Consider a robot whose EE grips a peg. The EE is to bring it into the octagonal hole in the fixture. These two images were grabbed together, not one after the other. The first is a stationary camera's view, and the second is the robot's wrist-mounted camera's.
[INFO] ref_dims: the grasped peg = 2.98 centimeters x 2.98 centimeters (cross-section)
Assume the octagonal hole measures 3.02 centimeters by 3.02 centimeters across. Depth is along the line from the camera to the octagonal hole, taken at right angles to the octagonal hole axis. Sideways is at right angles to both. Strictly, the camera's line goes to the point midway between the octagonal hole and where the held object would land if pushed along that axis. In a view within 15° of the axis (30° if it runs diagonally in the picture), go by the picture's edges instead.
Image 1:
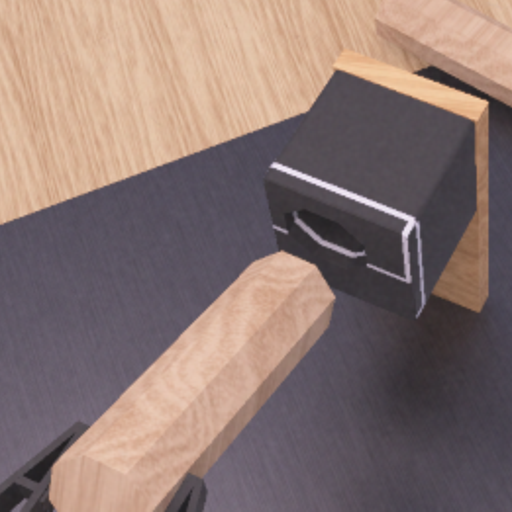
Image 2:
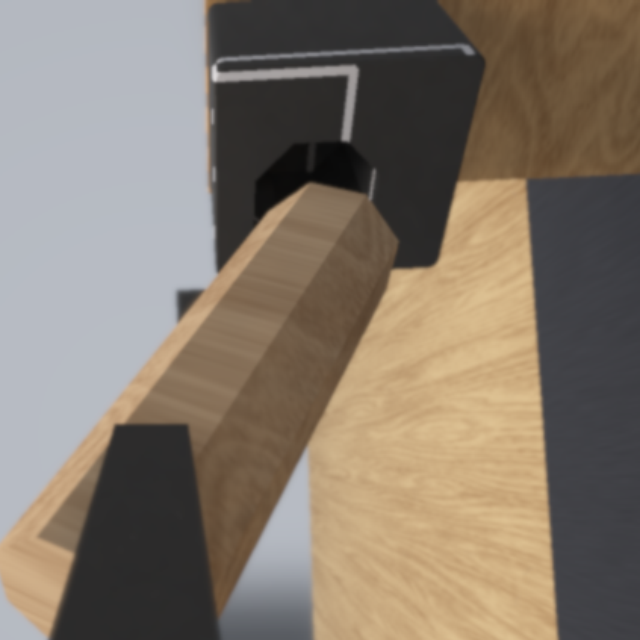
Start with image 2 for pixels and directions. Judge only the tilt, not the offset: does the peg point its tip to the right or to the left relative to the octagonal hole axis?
right
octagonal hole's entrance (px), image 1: (325, 239)
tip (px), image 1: (291, 294)
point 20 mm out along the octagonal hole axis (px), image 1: (295, 287)
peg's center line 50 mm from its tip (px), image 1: (210, 383)
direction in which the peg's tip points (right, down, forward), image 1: [0.31, -0.38, 0.87]
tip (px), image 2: (327, 250)
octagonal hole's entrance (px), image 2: (314, 201)
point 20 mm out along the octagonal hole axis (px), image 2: (326, 244)
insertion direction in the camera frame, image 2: [0.01, -0.71, 0.70]
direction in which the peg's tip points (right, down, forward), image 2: [0.45, -0.64, 0.62]
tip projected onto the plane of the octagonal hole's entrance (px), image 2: (315, 202)
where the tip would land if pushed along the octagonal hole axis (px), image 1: (325, 239)
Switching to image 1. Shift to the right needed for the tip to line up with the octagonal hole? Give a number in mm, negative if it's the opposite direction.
0.1
